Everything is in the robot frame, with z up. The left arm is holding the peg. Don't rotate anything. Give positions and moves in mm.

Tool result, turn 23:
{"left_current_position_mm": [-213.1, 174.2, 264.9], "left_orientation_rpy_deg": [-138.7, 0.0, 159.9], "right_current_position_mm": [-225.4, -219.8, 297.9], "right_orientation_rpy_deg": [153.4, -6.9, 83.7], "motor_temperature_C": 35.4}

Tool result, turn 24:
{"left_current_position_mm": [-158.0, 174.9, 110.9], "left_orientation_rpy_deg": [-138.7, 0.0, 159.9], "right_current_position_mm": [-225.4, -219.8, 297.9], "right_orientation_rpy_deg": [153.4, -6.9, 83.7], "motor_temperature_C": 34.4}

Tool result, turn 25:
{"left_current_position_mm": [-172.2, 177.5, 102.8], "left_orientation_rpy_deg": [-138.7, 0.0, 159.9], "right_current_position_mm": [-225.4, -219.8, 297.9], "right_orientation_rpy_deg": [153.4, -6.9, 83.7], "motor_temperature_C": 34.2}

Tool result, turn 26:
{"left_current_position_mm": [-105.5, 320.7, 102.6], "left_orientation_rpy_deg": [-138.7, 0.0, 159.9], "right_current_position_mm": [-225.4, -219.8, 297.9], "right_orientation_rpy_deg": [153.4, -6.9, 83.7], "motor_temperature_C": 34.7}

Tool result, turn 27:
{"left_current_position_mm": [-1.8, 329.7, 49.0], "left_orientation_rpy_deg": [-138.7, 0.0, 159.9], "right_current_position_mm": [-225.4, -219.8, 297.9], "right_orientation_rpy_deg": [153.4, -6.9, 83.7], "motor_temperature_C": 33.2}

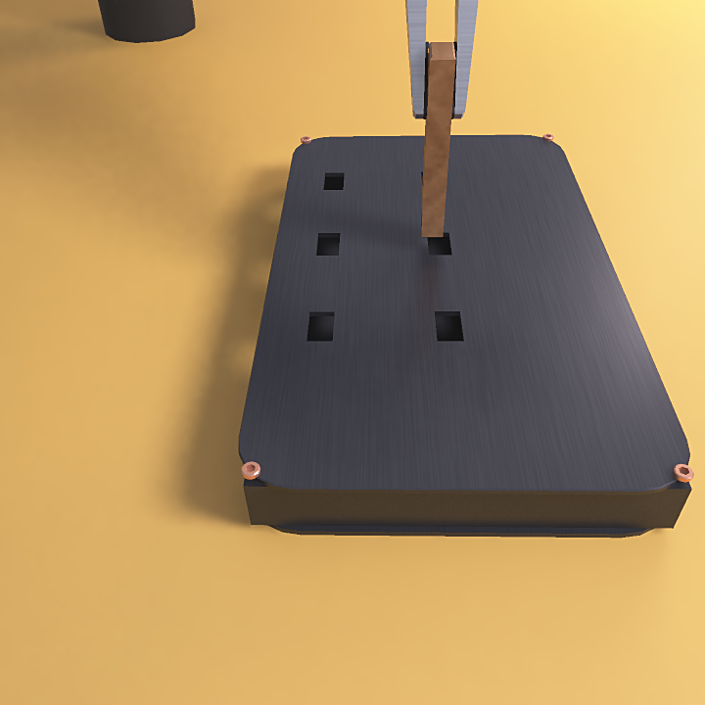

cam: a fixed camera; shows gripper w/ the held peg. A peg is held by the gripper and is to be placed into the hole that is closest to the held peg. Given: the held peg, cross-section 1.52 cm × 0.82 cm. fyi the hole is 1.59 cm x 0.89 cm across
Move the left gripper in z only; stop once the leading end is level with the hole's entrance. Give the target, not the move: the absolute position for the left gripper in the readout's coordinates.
[-1.8, 329.7, 42.5]
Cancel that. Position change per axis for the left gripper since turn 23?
[211.3, 155.5, -215.9]
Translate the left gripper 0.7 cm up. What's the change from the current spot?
[0.0, 0.0, 7.0]
